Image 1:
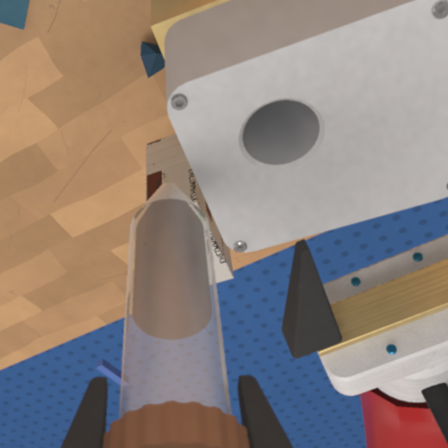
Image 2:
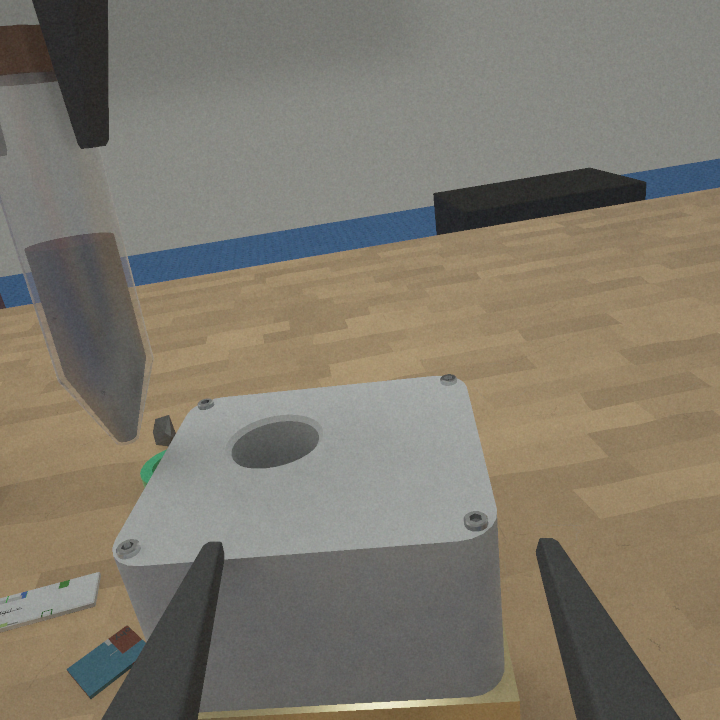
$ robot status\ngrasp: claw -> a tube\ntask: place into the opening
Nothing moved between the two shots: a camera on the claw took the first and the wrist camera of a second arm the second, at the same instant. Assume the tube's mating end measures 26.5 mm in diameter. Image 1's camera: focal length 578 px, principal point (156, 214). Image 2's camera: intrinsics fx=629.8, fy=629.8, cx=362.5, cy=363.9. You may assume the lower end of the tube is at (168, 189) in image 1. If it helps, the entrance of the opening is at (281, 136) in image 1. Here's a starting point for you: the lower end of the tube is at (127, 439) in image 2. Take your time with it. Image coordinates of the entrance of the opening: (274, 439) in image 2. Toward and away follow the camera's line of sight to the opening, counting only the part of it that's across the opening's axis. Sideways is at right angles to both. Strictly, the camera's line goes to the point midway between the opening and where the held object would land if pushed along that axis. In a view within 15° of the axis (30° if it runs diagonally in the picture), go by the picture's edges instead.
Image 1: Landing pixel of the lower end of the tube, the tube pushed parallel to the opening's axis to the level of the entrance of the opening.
(168, 179)
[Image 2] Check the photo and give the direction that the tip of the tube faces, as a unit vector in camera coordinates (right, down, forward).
[0.11, 0.92, 0.37]
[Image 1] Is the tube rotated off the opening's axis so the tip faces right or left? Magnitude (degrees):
0 deg
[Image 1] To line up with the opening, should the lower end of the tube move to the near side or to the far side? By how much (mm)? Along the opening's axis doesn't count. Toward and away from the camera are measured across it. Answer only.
10.1 mm to the near side
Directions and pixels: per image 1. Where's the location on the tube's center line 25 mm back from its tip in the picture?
(169, 233)
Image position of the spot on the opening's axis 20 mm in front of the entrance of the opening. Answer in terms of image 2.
(261, 381)
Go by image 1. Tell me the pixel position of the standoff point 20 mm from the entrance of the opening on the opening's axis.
(292, 169)
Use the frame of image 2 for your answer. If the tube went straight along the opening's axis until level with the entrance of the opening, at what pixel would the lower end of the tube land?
(133, 457)
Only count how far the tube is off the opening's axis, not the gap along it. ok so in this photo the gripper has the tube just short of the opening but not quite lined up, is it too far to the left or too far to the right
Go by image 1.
too far to the left
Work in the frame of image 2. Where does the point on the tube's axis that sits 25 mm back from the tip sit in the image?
(105, 363)
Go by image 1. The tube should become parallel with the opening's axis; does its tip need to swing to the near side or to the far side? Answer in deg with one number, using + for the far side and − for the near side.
-3
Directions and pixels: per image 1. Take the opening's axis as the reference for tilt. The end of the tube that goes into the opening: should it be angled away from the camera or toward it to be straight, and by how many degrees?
Toward the camera, 3°
